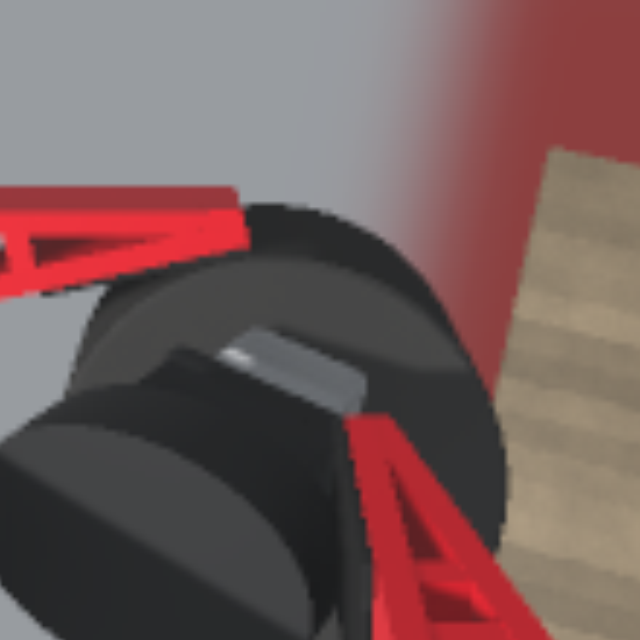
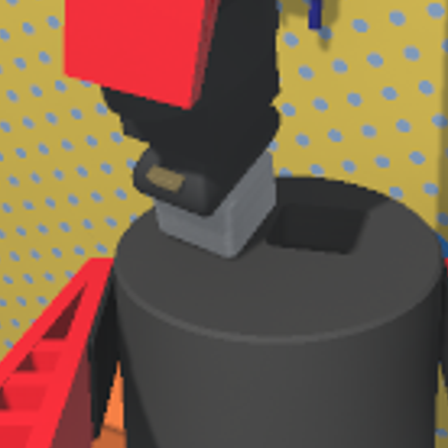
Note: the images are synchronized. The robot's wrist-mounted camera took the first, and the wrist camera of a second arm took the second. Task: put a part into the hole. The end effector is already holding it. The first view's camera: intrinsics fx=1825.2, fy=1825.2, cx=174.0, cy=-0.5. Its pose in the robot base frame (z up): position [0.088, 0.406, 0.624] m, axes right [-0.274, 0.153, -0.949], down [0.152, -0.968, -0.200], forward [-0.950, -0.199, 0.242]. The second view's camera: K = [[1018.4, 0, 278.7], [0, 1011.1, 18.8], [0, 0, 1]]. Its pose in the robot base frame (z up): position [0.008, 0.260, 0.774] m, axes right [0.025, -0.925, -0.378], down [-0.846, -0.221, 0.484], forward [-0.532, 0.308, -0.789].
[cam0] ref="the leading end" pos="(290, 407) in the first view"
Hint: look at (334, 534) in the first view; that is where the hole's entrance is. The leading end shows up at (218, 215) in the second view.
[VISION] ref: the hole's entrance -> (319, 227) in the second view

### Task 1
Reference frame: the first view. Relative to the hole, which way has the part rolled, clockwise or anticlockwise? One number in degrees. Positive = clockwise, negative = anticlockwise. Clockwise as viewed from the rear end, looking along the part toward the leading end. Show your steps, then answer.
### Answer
Across its leading end, its midline runs from (233, 382) to (349, 433)
Matched to the hole, that would run from (230, 400) to (352, 415)
So it's rolled about 17° clockwise
So: 17
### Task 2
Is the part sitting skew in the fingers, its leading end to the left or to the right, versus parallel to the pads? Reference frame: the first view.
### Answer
right
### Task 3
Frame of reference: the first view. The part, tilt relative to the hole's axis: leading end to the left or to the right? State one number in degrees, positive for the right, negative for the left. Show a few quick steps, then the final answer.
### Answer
Leading end at (290, 407)
50 mm back along its center line: (137, 555)
If it were straight, that would be at (312, 565)
The difference has a component of 172.9 px to the left
At about 10.74 px/mm, that's 172.9 / 10.74 = 16.1 mm
Its rear end leans asin(16.1 / 50) = 19° that way, so its leading end points to the right
So: 19
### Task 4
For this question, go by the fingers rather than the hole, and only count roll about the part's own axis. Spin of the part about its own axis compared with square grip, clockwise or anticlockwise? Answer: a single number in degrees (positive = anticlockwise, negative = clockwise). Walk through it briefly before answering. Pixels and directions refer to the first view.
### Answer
Across its leading end, its midline runs from (233, 382) to (349, 433)
Square in the fingers, that would run from (230, 401) to (352, 414)
So it's rolled about 19° clockwise
So: -19
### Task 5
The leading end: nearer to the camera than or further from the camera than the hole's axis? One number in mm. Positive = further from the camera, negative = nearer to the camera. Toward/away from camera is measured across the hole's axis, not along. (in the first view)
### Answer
-17.5
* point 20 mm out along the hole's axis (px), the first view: (345, 599)
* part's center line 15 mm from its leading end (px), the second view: (209, 152)
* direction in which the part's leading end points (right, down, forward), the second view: [0.07, 0.81, 0.58]
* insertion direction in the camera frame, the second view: [0.01, 0.96, 0.29]
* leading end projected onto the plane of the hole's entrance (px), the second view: (219, 233)
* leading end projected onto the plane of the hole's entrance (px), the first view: (289, 399)
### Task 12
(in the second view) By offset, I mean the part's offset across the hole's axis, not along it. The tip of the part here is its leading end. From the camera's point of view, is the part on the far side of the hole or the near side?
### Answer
The near side
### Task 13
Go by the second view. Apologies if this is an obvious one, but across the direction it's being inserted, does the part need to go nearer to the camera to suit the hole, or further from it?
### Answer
further
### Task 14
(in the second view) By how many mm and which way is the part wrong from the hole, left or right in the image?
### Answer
17.6 mm left
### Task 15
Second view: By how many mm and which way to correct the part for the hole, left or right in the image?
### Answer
17.6 mm right
